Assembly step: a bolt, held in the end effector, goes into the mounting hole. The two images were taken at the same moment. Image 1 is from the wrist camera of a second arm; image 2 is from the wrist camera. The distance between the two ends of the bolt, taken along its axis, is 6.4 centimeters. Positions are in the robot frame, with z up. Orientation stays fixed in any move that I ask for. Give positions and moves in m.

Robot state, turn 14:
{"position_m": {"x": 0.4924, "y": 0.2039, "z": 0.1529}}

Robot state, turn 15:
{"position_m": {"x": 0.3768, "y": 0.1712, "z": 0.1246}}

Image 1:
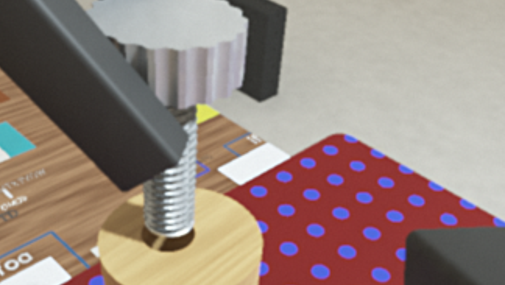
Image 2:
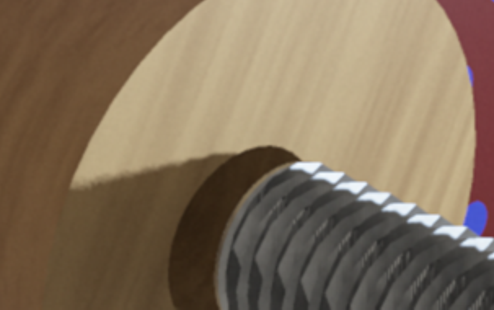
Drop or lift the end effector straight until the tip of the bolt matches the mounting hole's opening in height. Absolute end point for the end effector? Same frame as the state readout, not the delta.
{"x": 0.3768, "y": 0.1712, "z": 0.1205}
